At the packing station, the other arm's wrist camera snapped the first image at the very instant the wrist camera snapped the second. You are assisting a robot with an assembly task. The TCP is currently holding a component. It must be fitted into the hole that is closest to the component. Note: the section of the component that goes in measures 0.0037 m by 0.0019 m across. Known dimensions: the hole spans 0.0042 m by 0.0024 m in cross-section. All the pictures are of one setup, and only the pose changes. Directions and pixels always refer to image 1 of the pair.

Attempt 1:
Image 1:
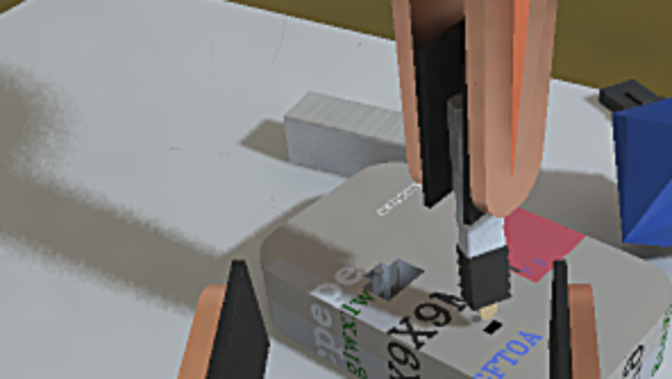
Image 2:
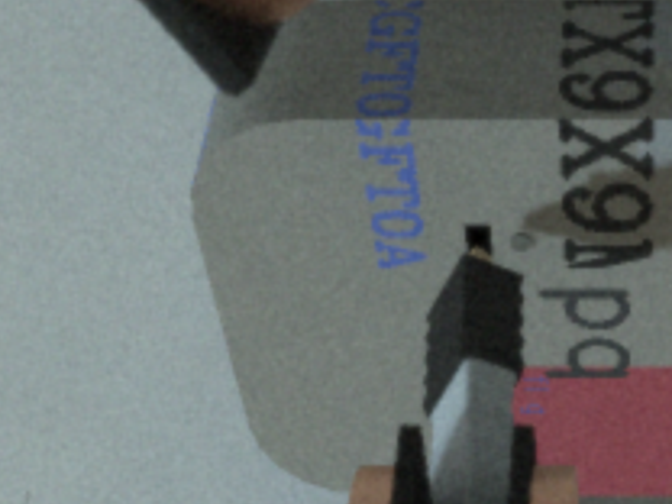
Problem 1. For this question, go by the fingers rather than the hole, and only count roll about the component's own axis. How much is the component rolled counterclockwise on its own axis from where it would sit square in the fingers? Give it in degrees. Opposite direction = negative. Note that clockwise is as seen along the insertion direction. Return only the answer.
-28

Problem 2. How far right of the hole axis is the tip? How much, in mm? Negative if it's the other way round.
-1

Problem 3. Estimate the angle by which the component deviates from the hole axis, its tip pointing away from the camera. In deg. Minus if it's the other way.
0

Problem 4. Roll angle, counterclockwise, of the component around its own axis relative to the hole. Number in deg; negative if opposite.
-28

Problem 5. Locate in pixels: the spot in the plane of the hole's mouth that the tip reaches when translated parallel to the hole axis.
x=487, y=332

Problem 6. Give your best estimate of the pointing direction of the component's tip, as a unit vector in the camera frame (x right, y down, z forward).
[0.04, 0.72, 0.69]

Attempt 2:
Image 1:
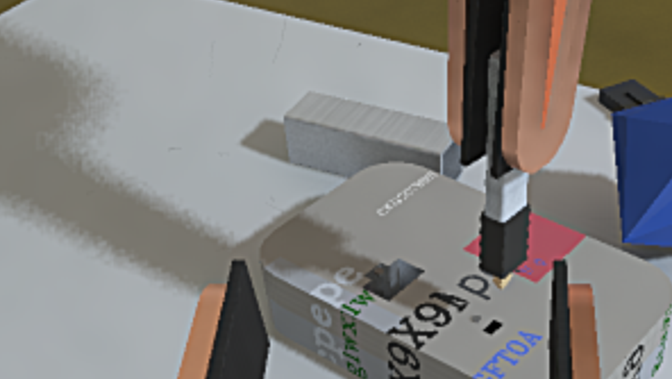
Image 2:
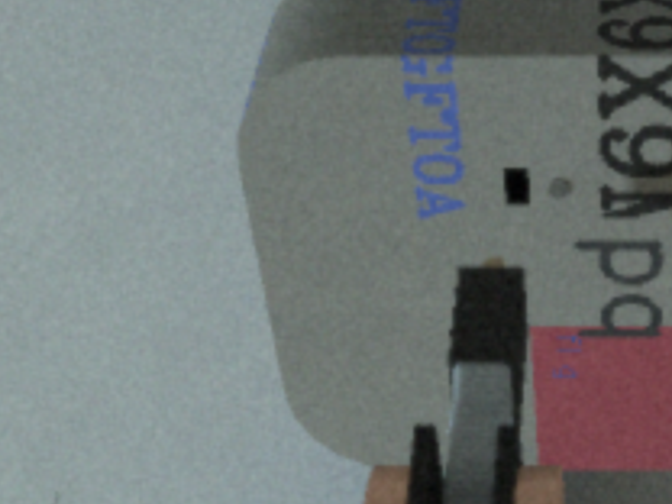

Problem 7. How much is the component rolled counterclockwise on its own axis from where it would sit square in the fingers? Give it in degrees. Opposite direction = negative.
-1

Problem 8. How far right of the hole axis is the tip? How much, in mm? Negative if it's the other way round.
2

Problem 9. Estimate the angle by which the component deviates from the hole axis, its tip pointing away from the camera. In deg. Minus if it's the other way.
-1

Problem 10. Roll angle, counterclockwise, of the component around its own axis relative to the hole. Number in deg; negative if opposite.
-1

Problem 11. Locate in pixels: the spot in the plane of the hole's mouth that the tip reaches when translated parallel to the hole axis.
x=501, y=327

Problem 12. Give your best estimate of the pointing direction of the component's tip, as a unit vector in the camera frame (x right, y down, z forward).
[-0.04, 0.74, 0.67]

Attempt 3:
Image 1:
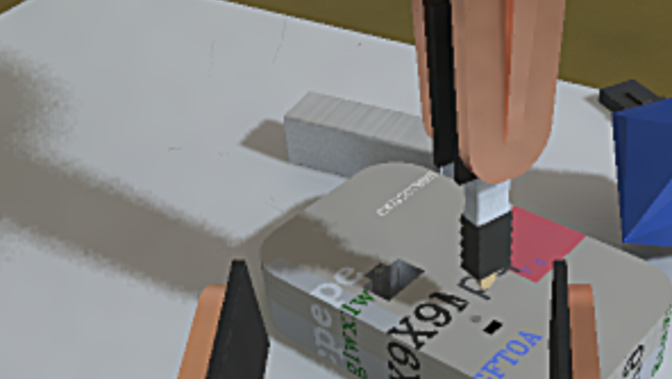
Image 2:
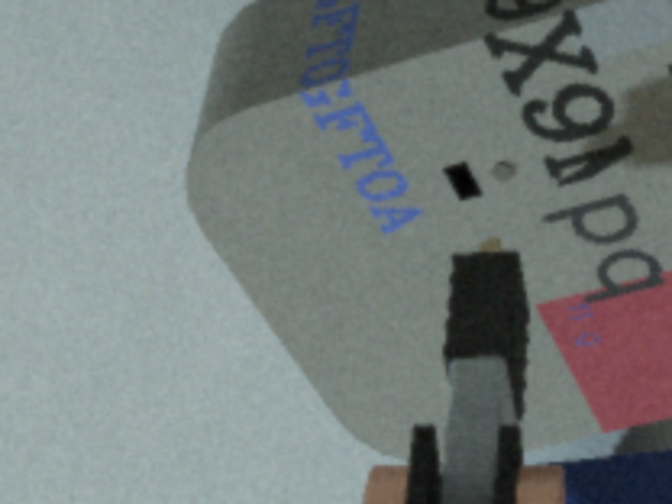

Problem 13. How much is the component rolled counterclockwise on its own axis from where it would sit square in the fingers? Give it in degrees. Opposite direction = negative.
4

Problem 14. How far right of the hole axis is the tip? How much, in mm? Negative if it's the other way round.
-2

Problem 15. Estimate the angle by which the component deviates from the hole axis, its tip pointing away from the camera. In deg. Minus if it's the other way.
0

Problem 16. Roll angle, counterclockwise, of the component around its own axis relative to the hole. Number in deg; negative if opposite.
-15

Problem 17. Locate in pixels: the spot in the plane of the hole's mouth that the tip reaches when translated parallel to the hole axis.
x=485, y=317

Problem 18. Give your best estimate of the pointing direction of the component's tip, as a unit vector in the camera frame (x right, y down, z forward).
[-0.02, 0.72, 0.69]

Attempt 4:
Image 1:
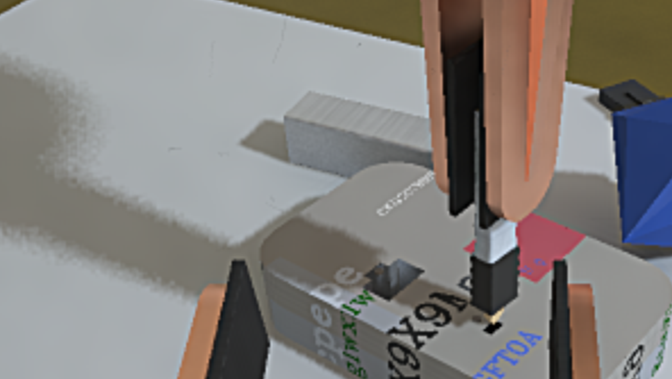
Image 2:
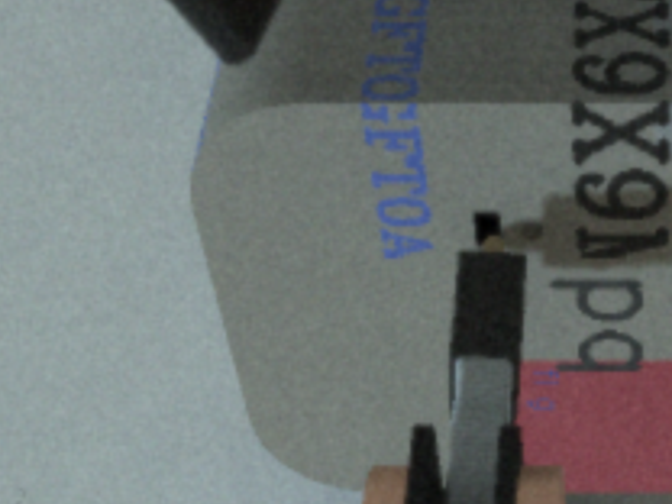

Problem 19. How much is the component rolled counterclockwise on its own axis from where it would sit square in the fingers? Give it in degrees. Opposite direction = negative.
-5

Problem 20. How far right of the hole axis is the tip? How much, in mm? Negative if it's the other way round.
0

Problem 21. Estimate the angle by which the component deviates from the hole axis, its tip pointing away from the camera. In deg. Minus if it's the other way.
0

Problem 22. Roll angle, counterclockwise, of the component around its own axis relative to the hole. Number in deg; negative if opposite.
-5

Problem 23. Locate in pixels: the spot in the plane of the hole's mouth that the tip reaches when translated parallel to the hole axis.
x=493, y=323

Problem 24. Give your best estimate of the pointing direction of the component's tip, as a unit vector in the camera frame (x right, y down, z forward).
[-0.02, 0.72, 0.69]
